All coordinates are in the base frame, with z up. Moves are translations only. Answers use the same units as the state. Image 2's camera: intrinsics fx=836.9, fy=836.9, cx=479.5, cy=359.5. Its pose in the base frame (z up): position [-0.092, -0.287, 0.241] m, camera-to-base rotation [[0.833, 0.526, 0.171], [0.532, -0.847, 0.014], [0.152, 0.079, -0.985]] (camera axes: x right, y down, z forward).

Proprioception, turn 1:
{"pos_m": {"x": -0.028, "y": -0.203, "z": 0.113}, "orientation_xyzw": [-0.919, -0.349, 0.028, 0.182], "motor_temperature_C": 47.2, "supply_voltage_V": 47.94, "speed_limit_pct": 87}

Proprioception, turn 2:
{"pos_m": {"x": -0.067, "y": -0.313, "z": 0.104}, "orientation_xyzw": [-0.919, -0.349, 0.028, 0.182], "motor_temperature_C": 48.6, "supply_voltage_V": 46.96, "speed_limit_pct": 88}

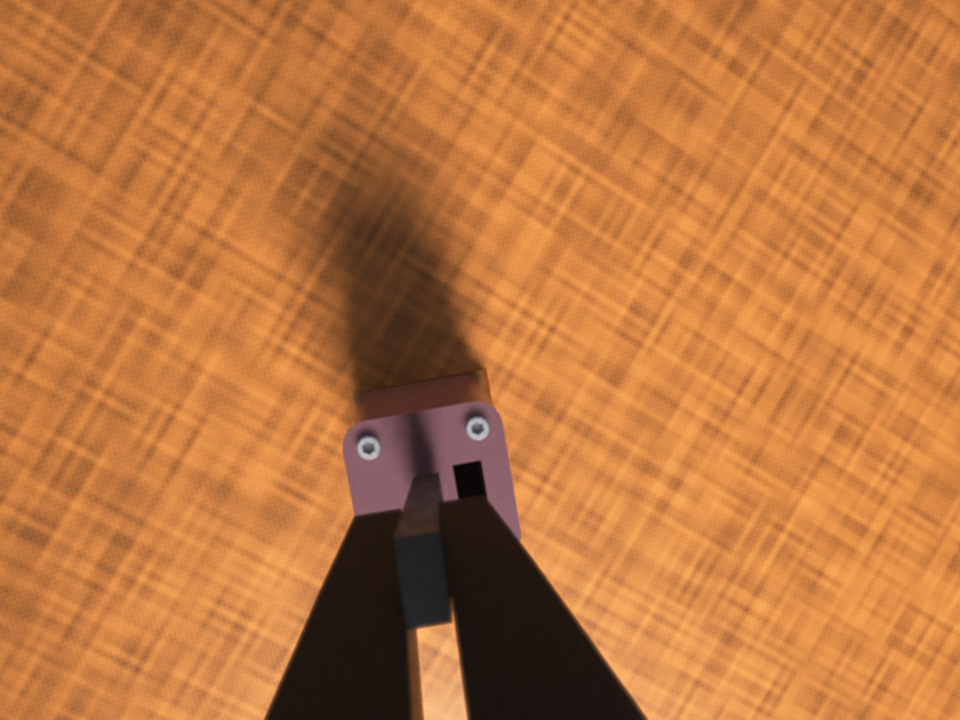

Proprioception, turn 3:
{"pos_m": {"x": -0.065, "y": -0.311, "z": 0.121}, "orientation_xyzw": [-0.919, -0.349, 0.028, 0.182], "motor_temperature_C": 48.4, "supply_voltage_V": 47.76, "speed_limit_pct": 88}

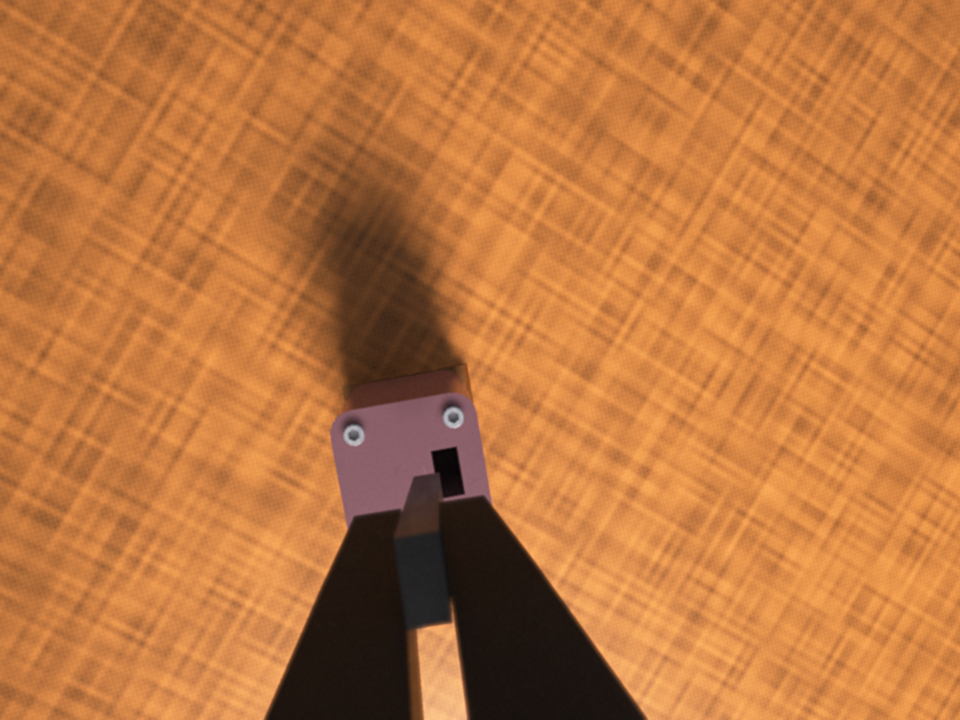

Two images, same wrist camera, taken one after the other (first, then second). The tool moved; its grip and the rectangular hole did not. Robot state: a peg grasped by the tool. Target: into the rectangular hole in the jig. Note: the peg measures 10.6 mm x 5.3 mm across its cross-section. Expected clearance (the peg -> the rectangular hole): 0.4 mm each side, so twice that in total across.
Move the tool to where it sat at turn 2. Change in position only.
{"x": -0.002, "y": -0.002, "z": -0.017}

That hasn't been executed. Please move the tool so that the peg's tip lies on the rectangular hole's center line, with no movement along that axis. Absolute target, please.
{"x": -0.062, "y": -0.308, "z": 0.121}

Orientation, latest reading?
[-0.919, -0.349, 0.028, 0.182]
